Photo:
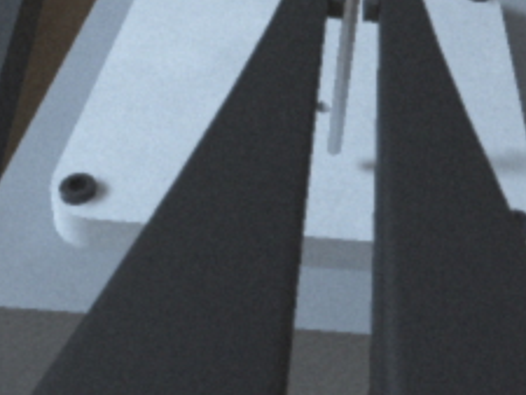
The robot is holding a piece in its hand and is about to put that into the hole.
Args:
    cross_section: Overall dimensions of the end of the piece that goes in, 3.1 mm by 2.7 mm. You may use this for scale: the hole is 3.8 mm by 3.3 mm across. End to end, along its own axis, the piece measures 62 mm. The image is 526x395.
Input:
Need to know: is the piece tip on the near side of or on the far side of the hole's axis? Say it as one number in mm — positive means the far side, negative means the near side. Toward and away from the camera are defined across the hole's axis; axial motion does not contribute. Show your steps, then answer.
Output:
Leading end at (333, 150), hole at (323, 106)
Gap along the axis ≈ 4.3 mm
Pushed straight in, it lands at (331, 167)
Its miss has a component of 59.2 px to the near side
Scale that way ≈ 3.6 px/mm
Offset = 59.2 / 3.6 = 16.4 mm
Answer: -16.4

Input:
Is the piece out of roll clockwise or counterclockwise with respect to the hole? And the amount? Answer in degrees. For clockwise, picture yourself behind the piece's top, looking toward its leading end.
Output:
Can't tell exactly from this view: probably between 16 degrees clockwise and 38 degrees counterclockwise. A closer look or another angle would help.

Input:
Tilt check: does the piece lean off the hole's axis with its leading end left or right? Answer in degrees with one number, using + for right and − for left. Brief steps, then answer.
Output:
Leading end at (333, 150)
30 mm back along its center line: (349, 21)
If it were straight, that would be at (349, 20)
The difference has a component of 0.2 px right
At about 5.93 px/mm, that's 0.2 / 5.93 = 0.0 mm
Its top leans asin(0.0 / 30) = 0° that way
Answer: 0
